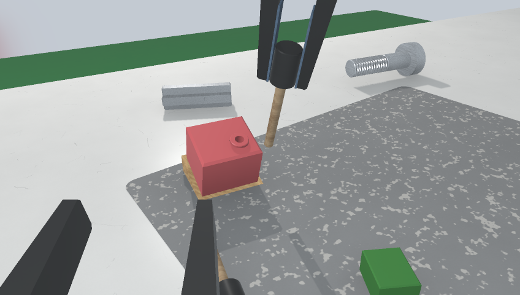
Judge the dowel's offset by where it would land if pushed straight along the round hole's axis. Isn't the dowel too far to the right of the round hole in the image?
Yes
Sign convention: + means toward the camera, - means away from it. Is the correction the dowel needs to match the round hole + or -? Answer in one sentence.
The correction is -.
